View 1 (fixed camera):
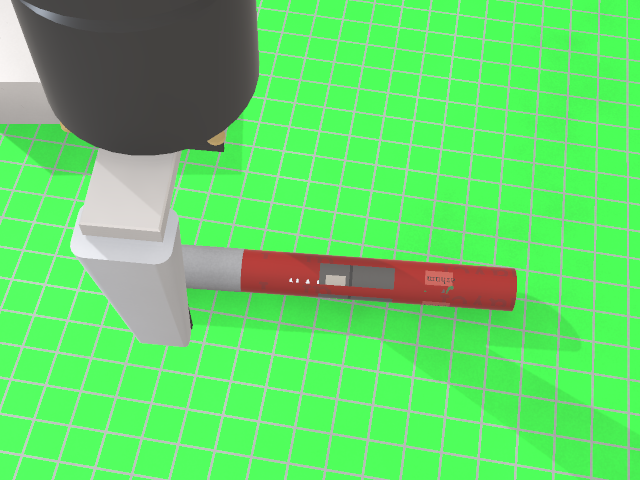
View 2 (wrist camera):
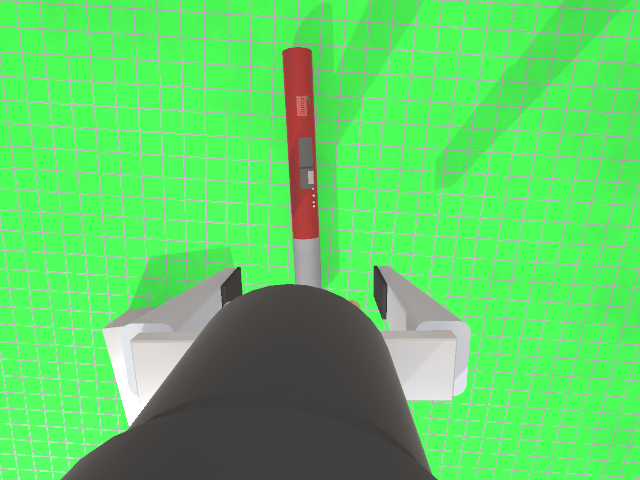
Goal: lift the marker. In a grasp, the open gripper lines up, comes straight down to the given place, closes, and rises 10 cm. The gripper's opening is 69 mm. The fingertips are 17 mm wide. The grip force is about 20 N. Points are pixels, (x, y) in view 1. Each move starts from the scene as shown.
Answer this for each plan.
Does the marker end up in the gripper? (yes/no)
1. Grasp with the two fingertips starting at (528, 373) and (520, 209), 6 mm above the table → yes
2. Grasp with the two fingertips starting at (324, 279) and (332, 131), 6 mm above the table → no
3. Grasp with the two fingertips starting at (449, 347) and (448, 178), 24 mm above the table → no
